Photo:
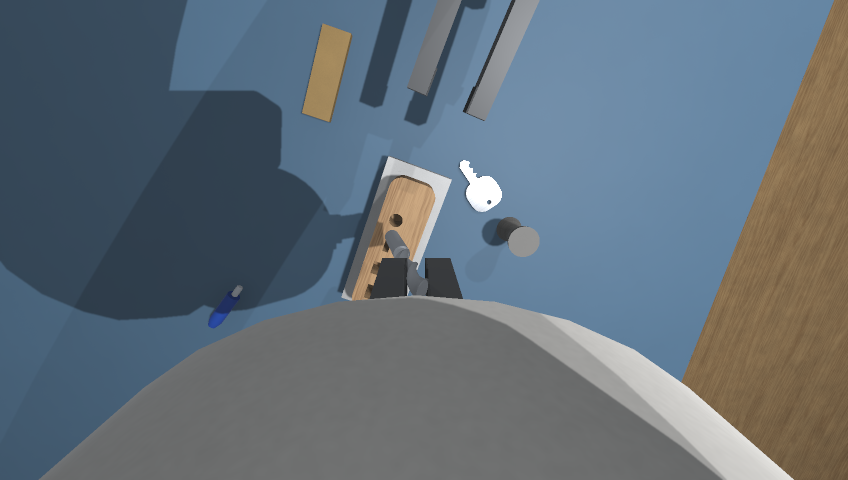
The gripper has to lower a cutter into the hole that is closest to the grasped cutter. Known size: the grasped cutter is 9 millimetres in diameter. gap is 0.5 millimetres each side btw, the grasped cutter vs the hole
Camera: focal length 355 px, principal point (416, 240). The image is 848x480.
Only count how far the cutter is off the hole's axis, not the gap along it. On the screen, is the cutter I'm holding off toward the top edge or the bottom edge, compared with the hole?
bottom
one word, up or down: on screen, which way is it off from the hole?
down
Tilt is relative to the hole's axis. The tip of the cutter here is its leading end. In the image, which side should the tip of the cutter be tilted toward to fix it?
Right
